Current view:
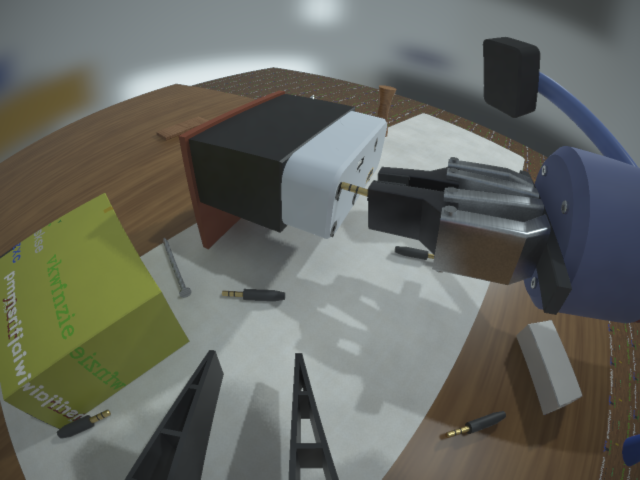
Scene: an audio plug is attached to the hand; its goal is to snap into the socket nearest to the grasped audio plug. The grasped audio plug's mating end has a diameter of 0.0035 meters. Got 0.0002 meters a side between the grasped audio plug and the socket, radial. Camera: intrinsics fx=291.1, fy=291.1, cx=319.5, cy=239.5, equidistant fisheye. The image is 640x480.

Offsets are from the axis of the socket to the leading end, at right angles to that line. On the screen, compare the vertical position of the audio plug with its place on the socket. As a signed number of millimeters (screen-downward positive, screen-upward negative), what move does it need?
+3 mm
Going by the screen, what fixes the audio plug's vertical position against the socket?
Bring it lower
